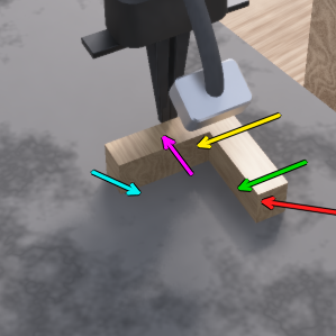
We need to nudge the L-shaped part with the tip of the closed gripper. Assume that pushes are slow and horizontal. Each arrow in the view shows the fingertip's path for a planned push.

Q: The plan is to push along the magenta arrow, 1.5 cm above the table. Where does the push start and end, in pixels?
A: From (191, 173) to (164, 138)

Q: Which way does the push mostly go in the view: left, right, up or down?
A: up

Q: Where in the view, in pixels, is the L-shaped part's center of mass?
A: (203, 156)

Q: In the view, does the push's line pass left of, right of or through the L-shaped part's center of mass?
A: Left of it

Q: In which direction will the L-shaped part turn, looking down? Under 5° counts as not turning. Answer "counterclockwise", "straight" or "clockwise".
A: clockwise
